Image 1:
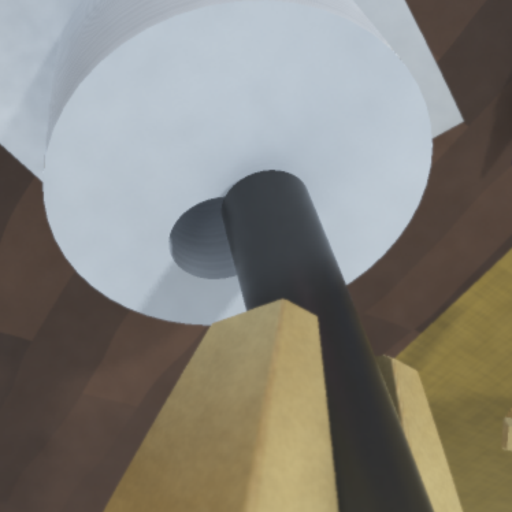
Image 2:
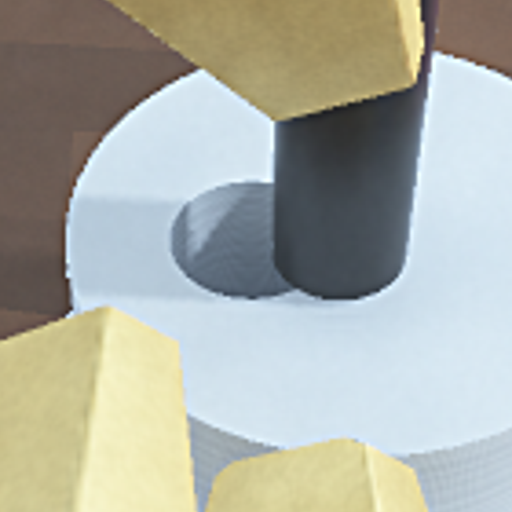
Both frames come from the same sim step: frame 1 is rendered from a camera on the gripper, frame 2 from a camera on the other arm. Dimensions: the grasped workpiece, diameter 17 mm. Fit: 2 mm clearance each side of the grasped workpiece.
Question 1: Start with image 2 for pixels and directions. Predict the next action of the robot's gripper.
Shift the grasped workpiece 11.2 mm left and 2.7 mm farther from the camera. Then slide it straight in.
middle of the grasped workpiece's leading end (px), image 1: (265, 206)
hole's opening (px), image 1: (221, 239)
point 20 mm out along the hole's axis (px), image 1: (239, 311)
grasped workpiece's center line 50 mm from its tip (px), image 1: (336, 421)
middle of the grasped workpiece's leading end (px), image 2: (339, 249)
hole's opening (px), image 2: (251, 238)
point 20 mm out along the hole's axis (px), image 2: (253, 116)
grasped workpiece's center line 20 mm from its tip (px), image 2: (348, 128)
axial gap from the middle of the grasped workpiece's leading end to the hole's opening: 1.3 mm
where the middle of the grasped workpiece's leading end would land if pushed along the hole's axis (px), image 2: (338, 257)
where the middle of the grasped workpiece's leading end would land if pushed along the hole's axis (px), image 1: (264, 202)
